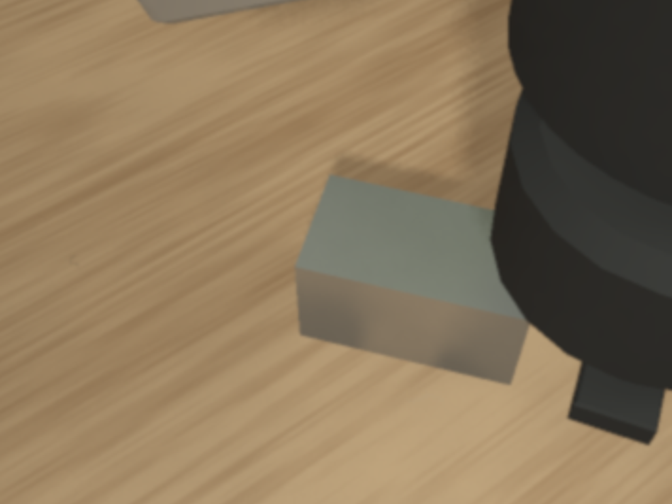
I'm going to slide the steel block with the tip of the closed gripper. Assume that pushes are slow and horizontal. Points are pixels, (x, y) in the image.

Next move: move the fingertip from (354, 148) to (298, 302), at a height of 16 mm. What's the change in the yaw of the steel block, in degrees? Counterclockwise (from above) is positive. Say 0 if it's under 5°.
56
